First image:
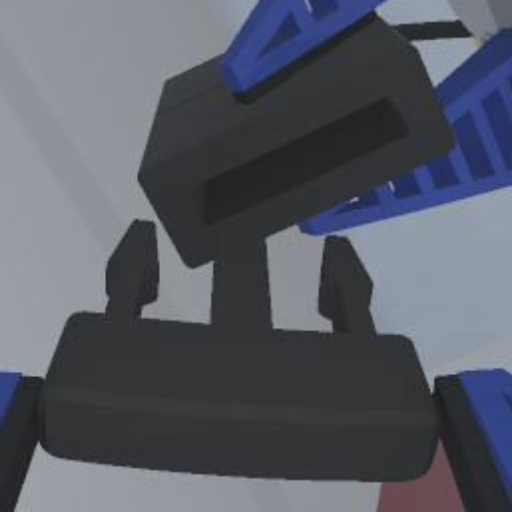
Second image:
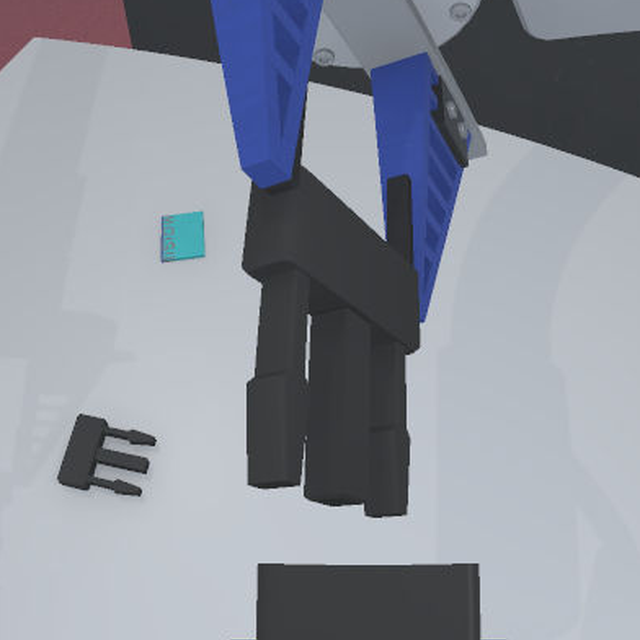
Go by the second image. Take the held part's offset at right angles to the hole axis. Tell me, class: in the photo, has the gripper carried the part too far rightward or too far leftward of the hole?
It has carried it too far leftward.
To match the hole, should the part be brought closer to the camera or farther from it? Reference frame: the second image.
Closer
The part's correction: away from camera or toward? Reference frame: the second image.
Toward the camera.
